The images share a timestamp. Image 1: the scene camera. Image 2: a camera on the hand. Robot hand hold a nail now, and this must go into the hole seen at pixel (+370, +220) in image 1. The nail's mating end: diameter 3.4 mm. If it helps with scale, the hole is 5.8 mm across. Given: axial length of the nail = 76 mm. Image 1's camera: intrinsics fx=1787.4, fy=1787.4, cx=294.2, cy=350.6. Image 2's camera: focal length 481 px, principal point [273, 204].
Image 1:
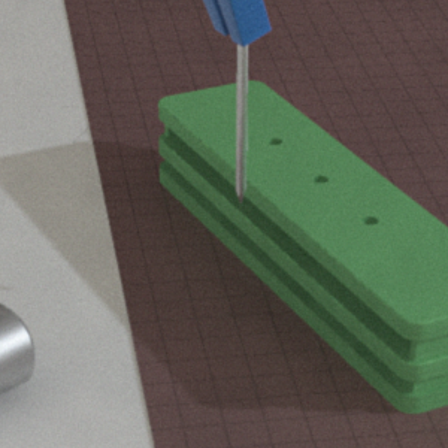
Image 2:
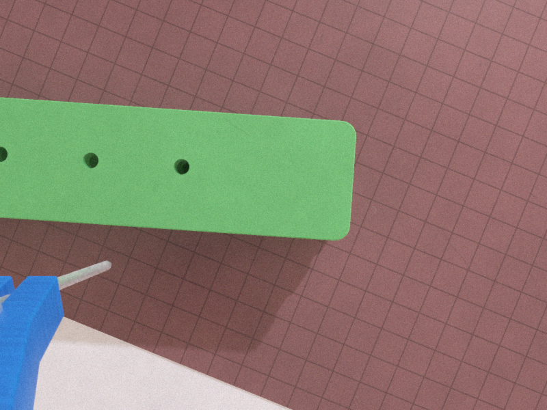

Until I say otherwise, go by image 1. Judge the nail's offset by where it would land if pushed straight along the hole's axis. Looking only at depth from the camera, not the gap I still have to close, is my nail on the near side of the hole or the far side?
It's on the far side.
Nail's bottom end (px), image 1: [240, 202]
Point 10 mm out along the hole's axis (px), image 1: [371, 193]
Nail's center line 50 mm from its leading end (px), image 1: [242, 60]
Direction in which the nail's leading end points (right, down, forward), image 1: [-0.03, 0.85, 0.53]
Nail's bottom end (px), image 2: [111, 263]
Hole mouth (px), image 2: [181, 166]
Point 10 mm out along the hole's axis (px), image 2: [176, 164]
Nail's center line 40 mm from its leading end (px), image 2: [62, 282]
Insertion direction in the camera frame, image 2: [0.00, -0.01, 1.00]
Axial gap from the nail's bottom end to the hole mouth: 4.7 mm
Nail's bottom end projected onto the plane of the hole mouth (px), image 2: [115, 262]
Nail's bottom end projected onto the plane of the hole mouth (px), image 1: [240, 215]
